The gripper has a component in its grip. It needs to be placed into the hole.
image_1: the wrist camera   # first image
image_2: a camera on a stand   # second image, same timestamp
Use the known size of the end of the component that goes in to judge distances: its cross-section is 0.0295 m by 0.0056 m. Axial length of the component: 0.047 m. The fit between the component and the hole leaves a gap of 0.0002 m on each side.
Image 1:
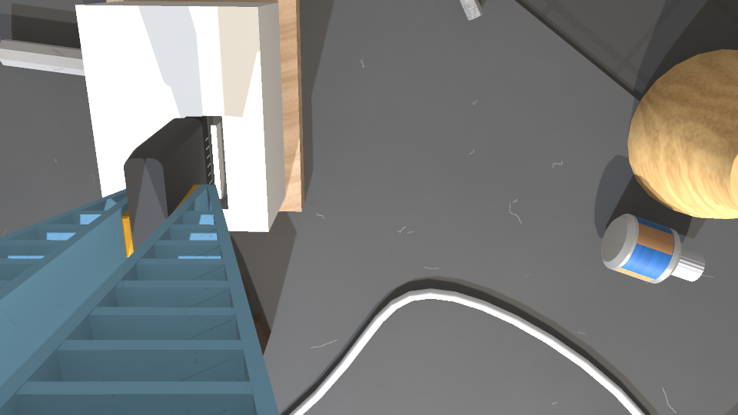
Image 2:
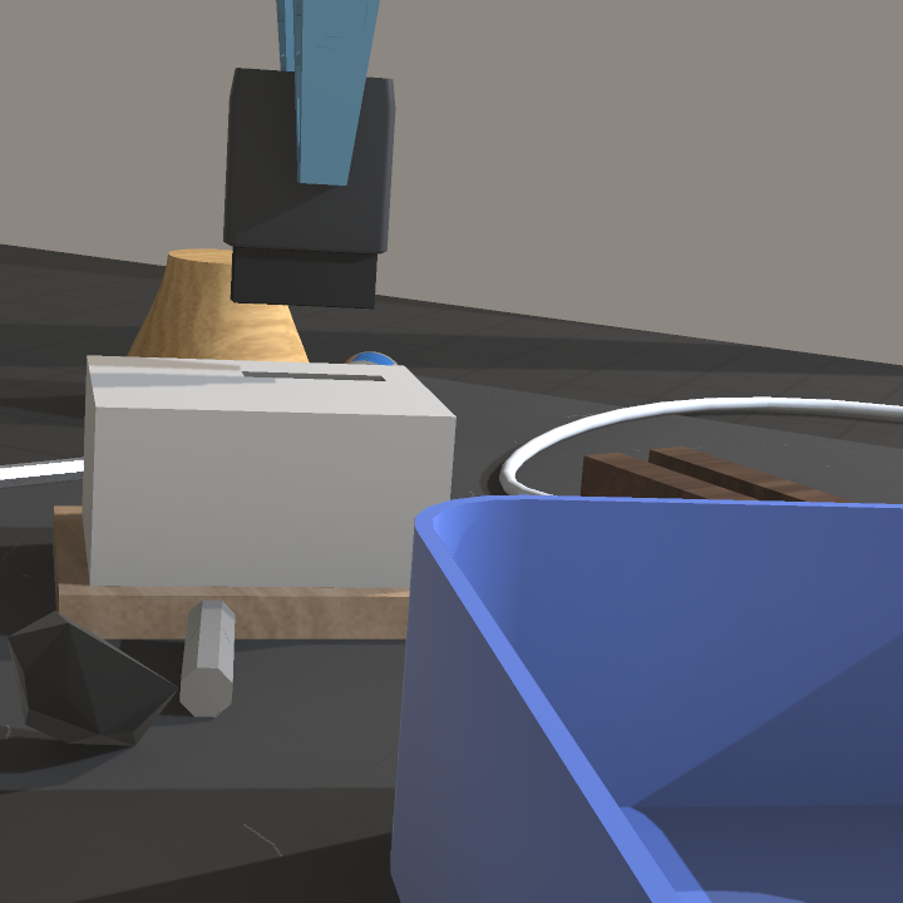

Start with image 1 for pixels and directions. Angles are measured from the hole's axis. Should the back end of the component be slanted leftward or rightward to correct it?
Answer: It should be slanted leftward.
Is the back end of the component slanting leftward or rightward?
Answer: It slants rightward.
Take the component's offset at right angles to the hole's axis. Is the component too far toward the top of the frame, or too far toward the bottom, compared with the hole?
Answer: Too far toward the top
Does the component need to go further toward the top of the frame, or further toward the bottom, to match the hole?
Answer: Further toward the bottom
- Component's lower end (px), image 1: [201, 167]
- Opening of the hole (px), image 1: [215, 163]
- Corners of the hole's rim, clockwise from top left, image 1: [201, 115], [221, 116], [228, 209], [209, 208]
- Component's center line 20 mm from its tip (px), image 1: [183, 189]
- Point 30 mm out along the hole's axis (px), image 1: [185, 195]
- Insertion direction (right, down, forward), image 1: [0.04, -0.34, 0.94]
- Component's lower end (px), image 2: [302, 304]
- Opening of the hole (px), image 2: [314, 376]
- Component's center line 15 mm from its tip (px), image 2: [306, 232]
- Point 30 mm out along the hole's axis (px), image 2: [322, 234]
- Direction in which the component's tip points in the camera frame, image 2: [-0.06, 0.98, 0.17]
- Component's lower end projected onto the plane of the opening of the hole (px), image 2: [298, 375]
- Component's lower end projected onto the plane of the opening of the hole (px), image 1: [214, 153]
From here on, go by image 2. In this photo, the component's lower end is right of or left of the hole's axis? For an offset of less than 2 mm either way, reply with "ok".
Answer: Left
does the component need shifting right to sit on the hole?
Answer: yes
